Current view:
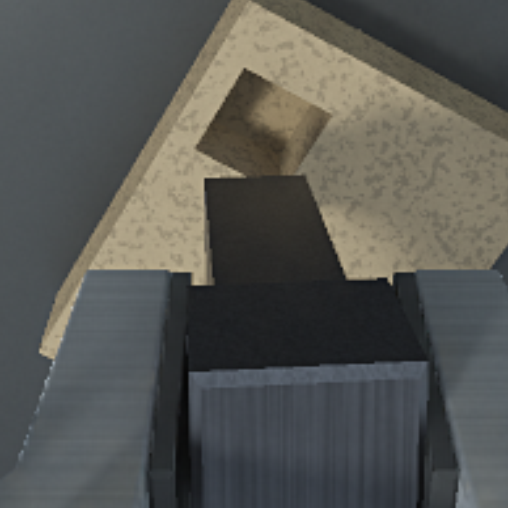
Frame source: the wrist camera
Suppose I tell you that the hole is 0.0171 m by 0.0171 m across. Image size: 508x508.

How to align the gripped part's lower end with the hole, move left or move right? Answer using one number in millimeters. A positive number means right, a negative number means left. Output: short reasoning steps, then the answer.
Tip at x=254, y=223, hole at x=263, y=132
Gap along the axis ≈ 20.8 mm
Pushed straight in, it lands at x=254, y=160
Its miss has a component of 9.5 px left
Scale that way ≈ 5.93 px/mm
Offset = 9.5 / 5.93 = 1.6 mm
Answer: 1.6
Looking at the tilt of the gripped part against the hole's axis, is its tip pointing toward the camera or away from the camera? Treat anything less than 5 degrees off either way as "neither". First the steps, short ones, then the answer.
Tip at x=254, y=223
50 mm back along its center line: x=295, y=412
If it were straight, that would be at x=256, y=479
The difference has a component of 60.9 px toward the camera
At about 8.19 px/mm, that's 60.9 / 8.19 = 7.4 mm
Its back end leans asin(7.4 / 50) = 9° that way, so its tip points away from the camera
Answer: away
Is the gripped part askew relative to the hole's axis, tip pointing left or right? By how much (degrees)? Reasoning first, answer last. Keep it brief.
Tip at x=254, y=223
50 mm back along its center line: x=295, y=412
If it were straight, that would be at x=256, y=479
The difference has a component of 39.9 px right
At about 10.05 px/mm, that's 39.9 / 10.05 = 4.0 mm
Its back end leans asin(4.0 / 50) = 5° that way, so its tip points left
Answer: left, 5 degrees
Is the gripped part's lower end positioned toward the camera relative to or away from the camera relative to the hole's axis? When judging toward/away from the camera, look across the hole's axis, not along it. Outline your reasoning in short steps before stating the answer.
Tip at x=254, y=223, hole at x=263, y=132
Gap along the axis ≈ 20.8 mm
Pushed straight in, it lands at x=254, y=160
Its miss has a component of 28.0 px away from the camera
Scale that way ≈ 5.39 px/mm
Offset = 28.0 / 5.39 = 5.2 mm
Answer: away
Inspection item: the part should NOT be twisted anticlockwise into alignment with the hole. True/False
True
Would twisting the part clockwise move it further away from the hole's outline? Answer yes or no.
No
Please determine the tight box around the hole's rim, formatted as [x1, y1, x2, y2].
[194, 67, 333, 194]
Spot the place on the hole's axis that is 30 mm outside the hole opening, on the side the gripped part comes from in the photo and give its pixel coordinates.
x=265, y=224
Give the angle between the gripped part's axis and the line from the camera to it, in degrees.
22 degrees
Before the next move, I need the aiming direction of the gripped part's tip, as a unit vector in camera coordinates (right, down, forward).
[-0.08, -0.16, 0.98]
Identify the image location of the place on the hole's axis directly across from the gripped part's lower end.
x=264, y=192
